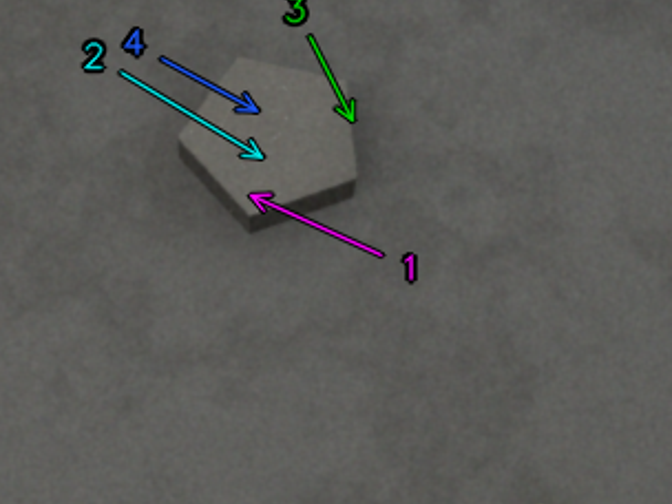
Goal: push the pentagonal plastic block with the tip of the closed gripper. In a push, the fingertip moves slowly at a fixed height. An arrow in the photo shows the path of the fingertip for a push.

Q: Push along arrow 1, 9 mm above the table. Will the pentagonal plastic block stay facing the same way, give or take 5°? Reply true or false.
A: false
